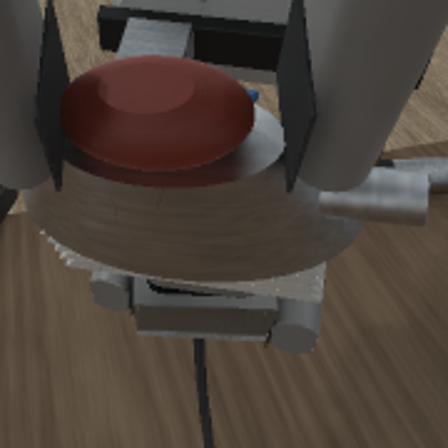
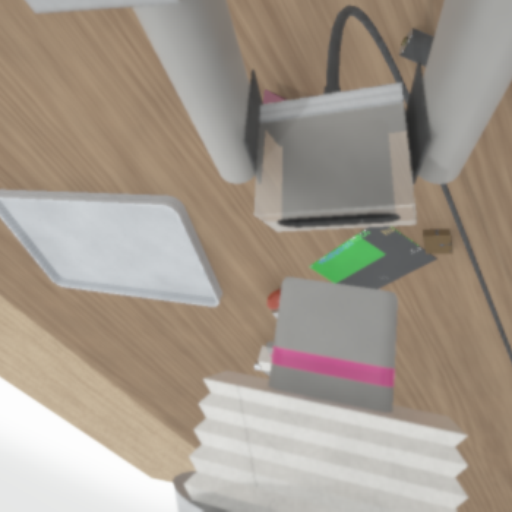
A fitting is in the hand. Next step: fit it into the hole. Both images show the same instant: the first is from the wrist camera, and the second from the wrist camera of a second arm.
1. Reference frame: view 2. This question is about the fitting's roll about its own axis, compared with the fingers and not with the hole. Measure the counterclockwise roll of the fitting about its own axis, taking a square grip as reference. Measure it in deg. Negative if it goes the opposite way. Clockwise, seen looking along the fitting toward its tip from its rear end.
-9

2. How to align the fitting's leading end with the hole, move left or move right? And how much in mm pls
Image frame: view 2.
Left, 0.1 mm

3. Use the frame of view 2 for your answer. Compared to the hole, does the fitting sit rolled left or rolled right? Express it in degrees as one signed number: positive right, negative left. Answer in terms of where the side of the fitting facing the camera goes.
9

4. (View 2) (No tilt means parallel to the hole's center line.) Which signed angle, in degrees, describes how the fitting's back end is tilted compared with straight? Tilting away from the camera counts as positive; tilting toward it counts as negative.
+2°

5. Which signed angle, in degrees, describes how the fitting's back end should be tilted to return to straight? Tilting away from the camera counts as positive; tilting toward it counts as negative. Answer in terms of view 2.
-2°

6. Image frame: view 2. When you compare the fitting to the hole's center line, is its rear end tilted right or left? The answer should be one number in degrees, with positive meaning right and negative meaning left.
-7

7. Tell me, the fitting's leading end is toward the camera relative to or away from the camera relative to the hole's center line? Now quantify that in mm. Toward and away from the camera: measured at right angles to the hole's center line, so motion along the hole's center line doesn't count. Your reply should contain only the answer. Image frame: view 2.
Away, 4.9 mm
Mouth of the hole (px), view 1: [203, 277]
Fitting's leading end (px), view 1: [202, 278]
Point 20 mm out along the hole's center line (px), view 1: [207, 246]
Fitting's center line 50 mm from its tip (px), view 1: [172, 179]
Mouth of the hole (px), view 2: [336, 220]
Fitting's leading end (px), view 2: [338, 285]
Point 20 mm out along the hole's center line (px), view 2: [339, 317]
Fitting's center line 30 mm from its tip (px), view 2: [324, 442]
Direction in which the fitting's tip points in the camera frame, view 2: [0.16, -0.93, 0.33]
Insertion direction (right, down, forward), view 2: [0.04, -0.92, 0.38]
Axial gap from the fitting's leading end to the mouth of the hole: 13.2 mm
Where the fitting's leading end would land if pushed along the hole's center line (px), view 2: [336, 226]
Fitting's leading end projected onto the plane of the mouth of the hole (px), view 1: [200, 296]
